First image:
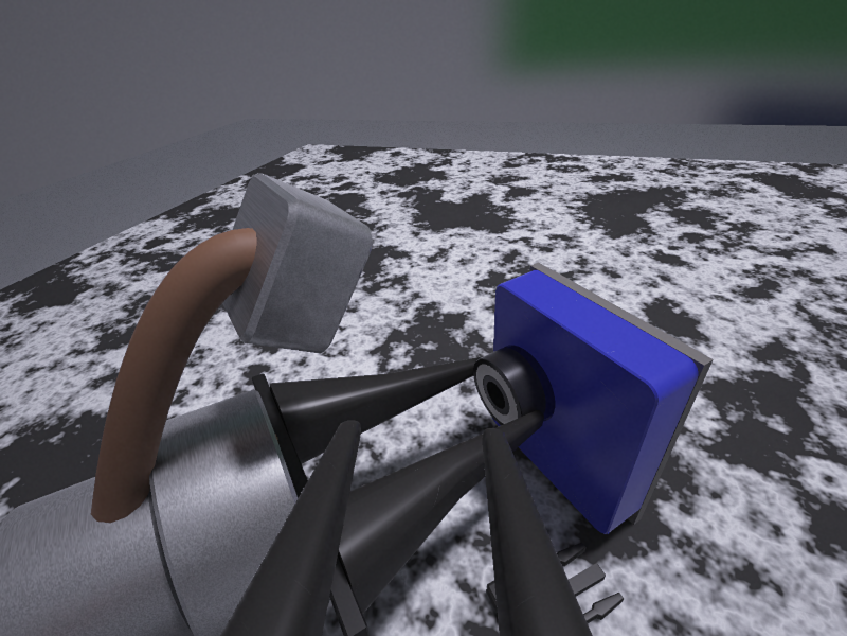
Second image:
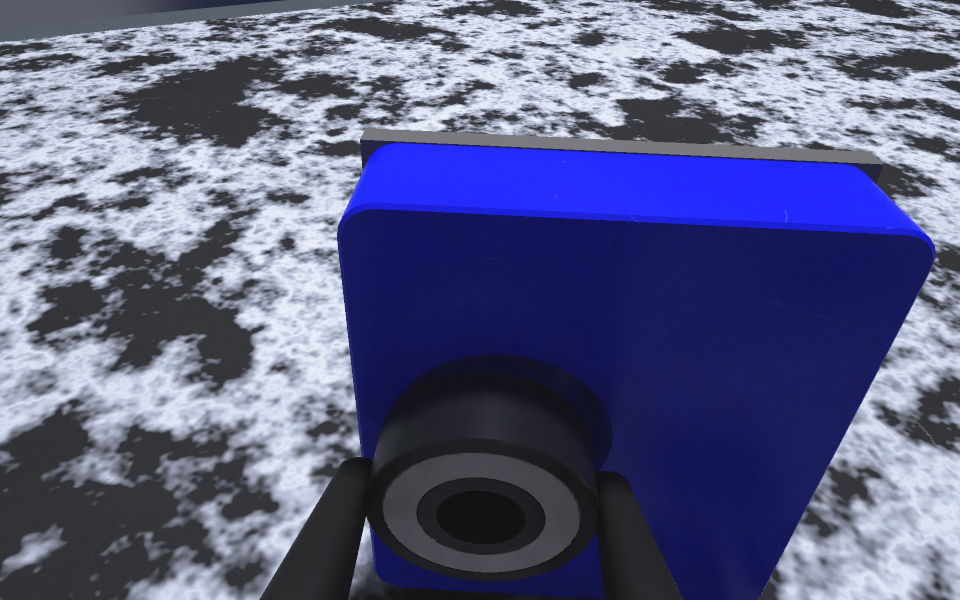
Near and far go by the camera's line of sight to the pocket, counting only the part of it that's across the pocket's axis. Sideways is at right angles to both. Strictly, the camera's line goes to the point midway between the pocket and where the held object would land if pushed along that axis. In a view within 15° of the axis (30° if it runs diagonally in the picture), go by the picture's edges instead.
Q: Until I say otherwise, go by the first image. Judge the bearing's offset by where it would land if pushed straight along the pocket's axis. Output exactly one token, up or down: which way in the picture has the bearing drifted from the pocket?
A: up
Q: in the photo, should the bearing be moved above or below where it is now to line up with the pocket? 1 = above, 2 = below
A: 2
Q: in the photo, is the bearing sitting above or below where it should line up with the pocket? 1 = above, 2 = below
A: 1
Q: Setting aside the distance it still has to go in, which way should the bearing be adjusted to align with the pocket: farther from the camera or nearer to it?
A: Nearer
